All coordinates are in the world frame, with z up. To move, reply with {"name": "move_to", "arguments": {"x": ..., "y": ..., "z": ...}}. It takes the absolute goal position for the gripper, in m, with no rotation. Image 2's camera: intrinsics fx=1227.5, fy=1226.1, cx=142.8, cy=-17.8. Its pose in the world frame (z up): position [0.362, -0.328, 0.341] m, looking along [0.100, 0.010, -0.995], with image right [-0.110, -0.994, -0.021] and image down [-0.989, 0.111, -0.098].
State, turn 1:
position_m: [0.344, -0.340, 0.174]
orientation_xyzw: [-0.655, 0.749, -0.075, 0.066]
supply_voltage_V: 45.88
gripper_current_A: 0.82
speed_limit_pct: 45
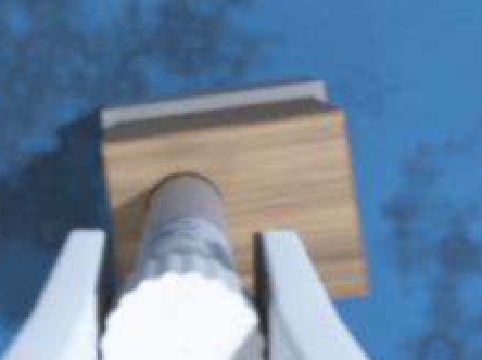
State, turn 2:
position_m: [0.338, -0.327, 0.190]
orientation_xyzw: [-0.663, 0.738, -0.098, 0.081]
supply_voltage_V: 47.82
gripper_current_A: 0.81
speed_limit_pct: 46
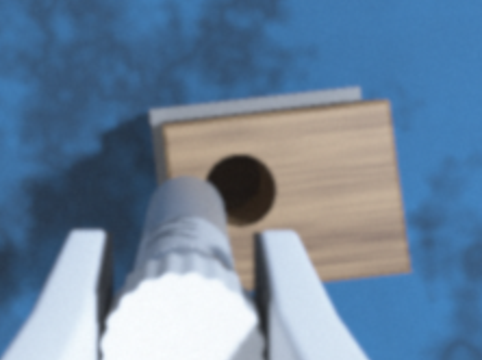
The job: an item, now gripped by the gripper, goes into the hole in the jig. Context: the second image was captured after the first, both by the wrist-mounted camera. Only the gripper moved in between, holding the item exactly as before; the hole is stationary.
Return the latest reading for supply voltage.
47.82 V

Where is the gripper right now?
[0.338, -0.327, 0.190]
